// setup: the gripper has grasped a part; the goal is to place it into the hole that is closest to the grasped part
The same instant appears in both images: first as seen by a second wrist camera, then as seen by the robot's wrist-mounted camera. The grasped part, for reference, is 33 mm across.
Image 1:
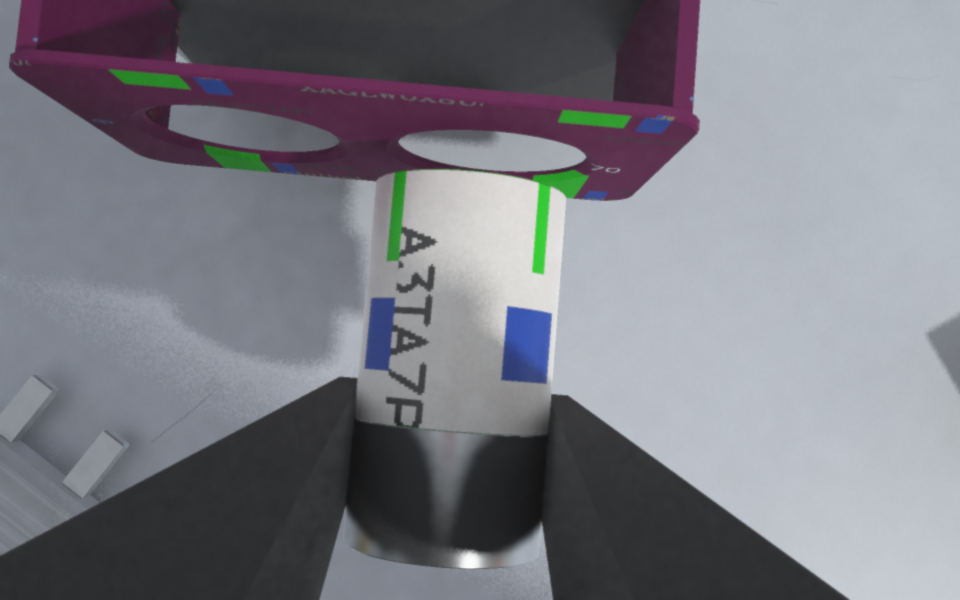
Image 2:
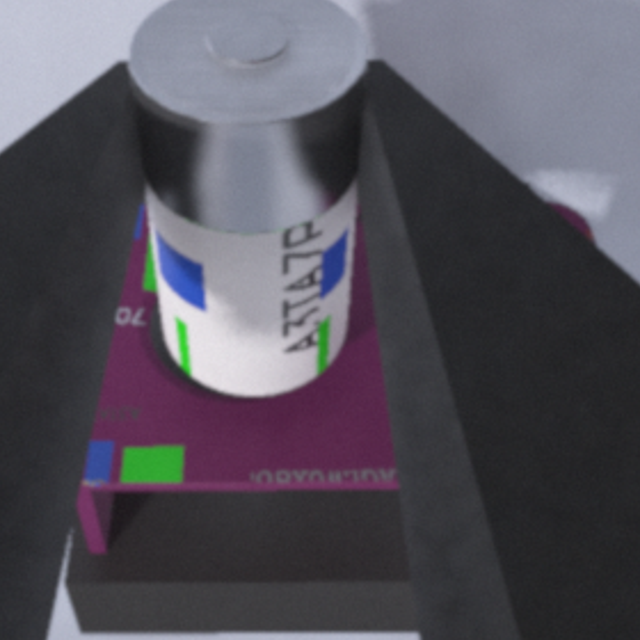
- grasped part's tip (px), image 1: [471, 190]
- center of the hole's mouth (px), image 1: [491, 159]
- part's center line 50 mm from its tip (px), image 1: [446, 481]
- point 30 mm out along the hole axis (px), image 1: [477, 323]
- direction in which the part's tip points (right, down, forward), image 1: [0.08, -0.99, 0.08]
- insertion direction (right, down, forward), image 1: [0.08, -0.99, 0.07]
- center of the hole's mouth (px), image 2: [239, 315]
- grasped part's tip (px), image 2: [255, 317]
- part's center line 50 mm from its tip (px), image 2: [249, 105]
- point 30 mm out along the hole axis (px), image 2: [234, 204]
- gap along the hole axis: 7 mm
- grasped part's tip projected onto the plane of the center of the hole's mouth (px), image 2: [255, 342]
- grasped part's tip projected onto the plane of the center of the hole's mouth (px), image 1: [474, 149]

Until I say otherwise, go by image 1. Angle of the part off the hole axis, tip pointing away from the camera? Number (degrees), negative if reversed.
+0.6

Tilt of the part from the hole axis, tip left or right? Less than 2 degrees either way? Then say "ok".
ok

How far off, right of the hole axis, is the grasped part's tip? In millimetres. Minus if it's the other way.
-3

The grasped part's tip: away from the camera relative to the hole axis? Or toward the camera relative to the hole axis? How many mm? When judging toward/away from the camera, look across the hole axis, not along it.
toward, 6 mm

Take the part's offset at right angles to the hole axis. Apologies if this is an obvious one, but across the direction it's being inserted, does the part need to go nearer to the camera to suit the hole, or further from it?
further

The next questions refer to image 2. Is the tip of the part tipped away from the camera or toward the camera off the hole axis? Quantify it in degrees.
away, 0.6 degrees

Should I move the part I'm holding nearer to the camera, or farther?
I should move it farther.

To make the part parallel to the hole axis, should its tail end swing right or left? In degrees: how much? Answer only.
0.0 degrees
